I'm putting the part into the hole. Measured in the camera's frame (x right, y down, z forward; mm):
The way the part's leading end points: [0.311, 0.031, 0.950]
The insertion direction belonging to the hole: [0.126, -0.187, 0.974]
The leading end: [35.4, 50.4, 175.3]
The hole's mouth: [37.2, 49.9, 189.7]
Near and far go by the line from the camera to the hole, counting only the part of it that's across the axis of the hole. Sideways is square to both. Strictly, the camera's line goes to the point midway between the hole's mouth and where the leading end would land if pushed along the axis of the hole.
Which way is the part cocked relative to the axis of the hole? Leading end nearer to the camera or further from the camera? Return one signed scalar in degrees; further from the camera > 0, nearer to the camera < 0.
+14
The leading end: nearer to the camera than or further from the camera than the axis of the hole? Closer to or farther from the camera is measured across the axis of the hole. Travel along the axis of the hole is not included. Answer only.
Nearer
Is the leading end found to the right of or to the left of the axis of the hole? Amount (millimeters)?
0 mm
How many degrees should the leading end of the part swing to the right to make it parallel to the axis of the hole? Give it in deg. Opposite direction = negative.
-9
